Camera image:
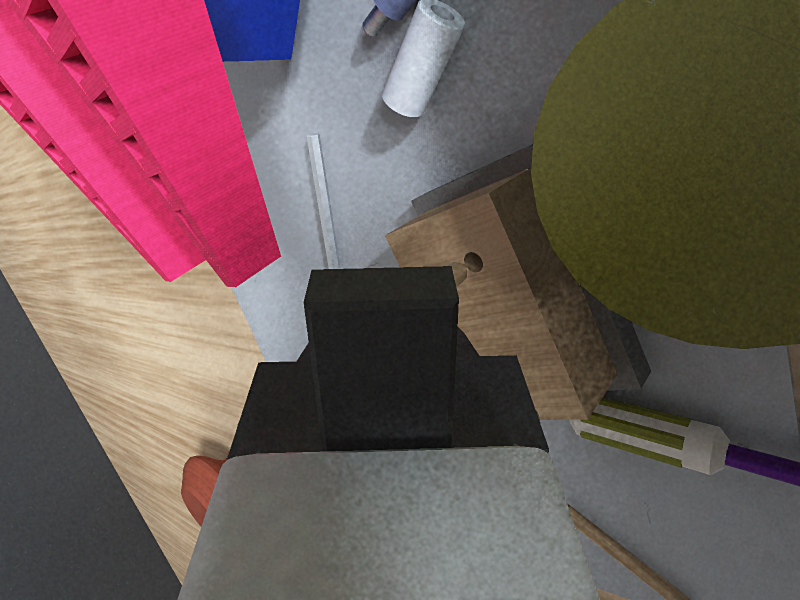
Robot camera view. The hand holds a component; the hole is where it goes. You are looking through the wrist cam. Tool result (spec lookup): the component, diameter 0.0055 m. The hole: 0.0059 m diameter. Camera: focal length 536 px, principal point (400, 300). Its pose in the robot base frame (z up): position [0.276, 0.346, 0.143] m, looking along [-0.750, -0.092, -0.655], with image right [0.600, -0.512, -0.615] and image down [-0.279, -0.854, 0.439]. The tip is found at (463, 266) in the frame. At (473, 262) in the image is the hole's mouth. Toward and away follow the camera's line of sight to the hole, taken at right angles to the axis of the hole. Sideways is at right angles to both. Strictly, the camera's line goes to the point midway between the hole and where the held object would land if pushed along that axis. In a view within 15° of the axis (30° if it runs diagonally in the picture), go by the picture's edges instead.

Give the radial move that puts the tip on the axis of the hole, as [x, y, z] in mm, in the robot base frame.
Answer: [-3.0, -1.1, 0.0]
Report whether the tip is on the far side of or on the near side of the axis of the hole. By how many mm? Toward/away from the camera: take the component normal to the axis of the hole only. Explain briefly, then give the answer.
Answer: Tip at (463, 266), hole at (473, 262)
Gap along the axis ≈ 7.8 mm
Pushed straight in, it lands at (479, 255)
Its miss has a component of 9.1 px to the near side
Scale that way ≈ 2.92 px/mm
Offset = 9.1 / 2.92 = 3.1 mm
Answer: near side, 3.1 mm
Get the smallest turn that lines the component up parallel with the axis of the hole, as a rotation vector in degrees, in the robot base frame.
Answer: [-2, -5, 0]
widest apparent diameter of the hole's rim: 22 px
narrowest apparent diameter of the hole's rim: 17 px
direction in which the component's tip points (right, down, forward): [0.54, -0.44, 0.71]
